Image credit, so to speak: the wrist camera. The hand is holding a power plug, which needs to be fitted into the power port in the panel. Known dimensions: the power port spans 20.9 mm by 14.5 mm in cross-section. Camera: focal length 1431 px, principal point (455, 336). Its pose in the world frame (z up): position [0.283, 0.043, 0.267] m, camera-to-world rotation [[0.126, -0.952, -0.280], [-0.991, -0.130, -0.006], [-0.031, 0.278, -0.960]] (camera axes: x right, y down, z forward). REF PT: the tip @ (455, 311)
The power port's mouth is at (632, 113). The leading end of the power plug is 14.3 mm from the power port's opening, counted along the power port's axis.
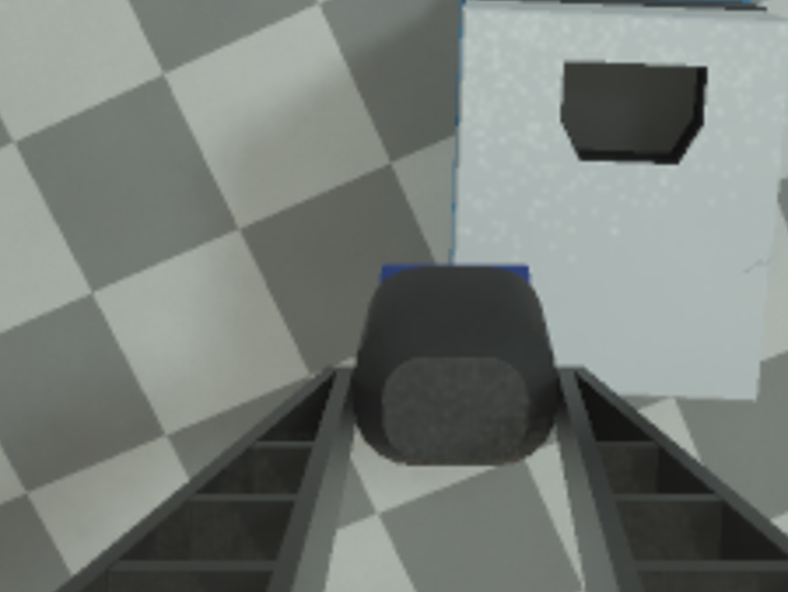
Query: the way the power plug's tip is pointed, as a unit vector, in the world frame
[-0.02, 0.03, -1.00]
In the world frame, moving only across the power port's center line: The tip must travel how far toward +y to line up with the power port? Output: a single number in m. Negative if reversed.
-0.0220
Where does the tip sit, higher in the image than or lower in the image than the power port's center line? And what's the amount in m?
Lower, 0.0263 m
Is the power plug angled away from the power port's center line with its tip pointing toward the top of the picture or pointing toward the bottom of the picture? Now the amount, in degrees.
Down, 1 deg
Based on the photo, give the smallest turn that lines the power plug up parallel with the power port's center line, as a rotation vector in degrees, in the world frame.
[-2, -1, 0]
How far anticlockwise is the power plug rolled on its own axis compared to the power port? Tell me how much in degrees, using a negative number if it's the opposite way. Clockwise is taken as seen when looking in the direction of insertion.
2
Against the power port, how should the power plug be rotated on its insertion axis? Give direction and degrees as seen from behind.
Clockwise 2°
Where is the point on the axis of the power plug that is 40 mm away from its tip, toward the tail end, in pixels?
(455, 394)
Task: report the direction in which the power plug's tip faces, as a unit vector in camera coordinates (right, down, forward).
[0.00, -0.26, 0.97]
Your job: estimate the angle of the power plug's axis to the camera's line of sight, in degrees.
14 deg
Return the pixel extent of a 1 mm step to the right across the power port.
6.8
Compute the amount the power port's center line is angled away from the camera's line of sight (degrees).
9 deg
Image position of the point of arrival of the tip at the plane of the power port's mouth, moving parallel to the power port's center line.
(458, 286)
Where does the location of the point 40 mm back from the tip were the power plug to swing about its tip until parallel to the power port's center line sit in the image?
(444, 401)
